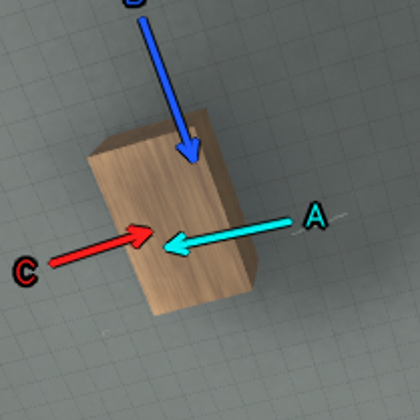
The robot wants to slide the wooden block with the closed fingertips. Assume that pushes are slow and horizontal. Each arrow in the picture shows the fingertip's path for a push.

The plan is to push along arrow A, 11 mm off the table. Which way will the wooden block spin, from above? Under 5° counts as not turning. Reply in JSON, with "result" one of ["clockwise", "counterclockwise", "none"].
{"result": "clockwise"}
